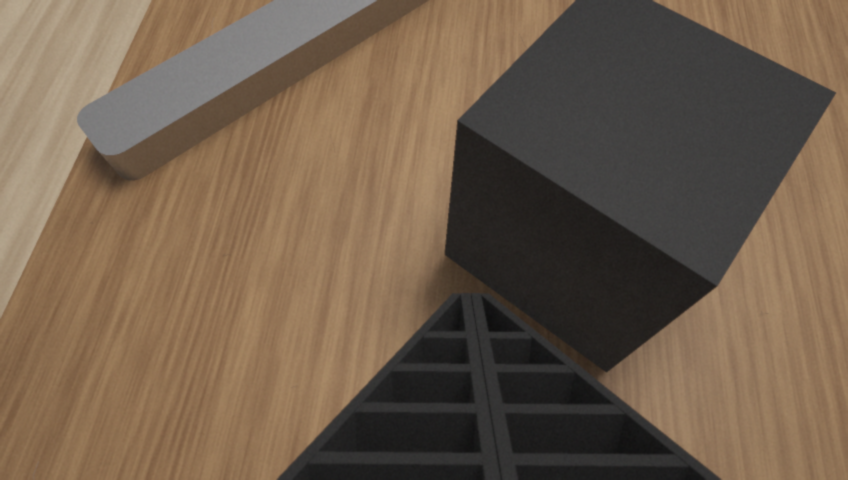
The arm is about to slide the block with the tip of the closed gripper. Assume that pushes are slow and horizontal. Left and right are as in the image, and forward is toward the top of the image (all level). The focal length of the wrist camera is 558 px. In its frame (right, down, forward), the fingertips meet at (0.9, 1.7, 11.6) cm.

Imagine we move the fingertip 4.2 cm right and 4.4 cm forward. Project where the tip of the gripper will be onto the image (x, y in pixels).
(633, 147)

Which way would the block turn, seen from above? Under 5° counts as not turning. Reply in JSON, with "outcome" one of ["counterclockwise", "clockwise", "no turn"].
{"outcome": "no turn"}

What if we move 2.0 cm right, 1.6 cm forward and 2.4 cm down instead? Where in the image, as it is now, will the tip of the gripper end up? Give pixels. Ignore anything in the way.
(535, 291)

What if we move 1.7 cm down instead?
(463, 344)

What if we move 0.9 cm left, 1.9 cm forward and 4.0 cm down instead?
(424, 301)

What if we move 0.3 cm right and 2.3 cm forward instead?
(478, 224)
